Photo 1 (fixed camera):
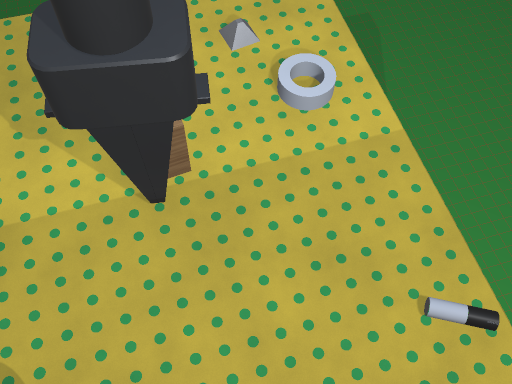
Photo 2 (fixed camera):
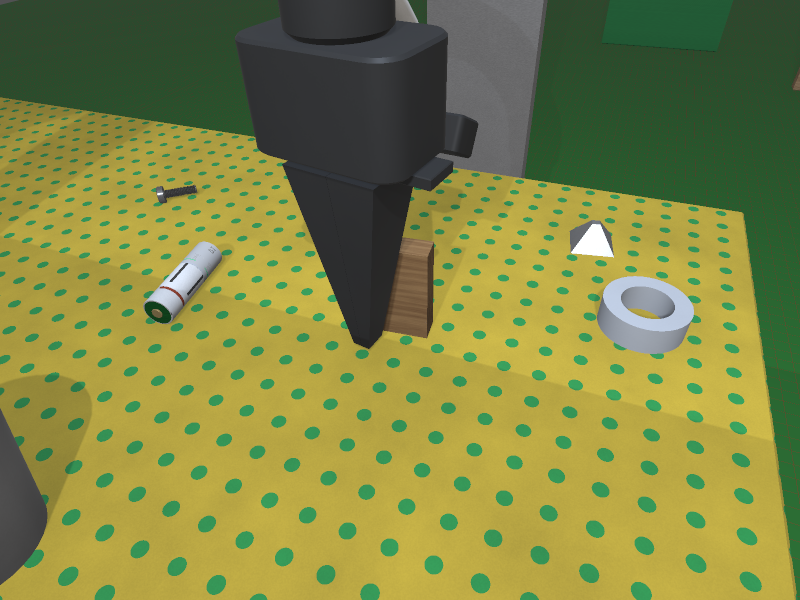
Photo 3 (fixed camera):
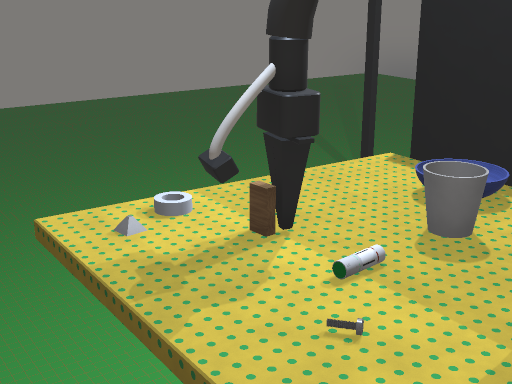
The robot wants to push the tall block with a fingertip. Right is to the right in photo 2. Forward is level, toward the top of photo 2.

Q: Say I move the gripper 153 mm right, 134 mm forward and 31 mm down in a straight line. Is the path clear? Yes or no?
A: No
